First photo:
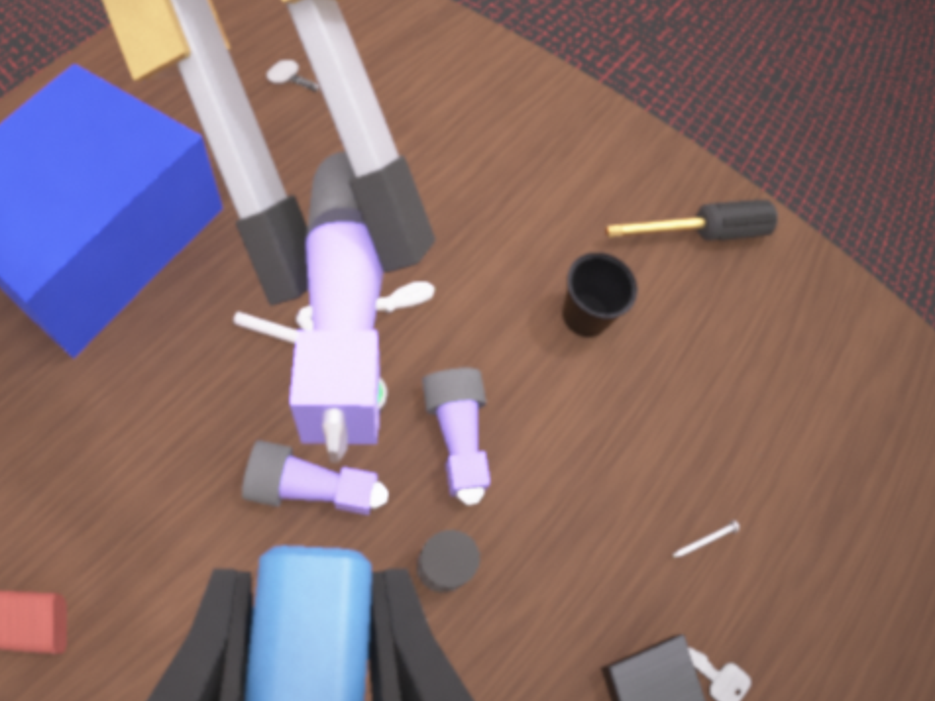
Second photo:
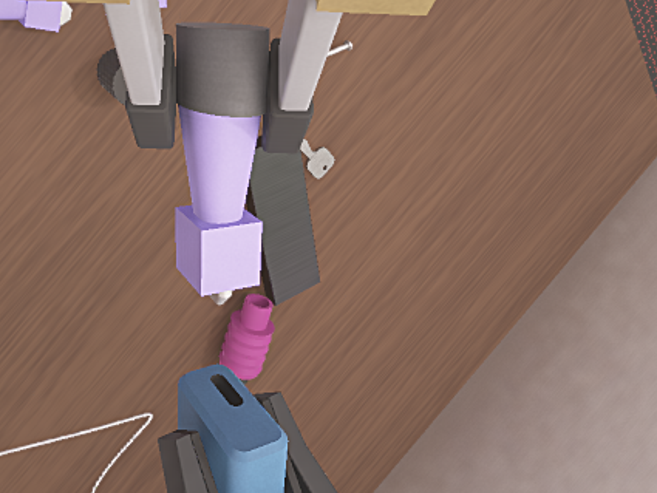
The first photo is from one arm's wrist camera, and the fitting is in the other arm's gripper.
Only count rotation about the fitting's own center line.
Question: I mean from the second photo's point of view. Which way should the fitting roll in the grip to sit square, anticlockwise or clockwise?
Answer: clockwise

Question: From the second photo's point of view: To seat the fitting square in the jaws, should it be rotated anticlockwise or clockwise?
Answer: clockwise

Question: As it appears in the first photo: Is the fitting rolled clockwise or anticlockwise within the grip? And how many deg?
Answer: clockwise, 24.5°

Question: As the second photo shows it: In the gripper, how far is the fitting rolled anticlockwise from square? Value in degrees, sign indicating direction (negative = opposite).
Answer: 24.5

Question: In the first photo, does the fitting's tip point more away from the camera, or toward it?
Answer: toward
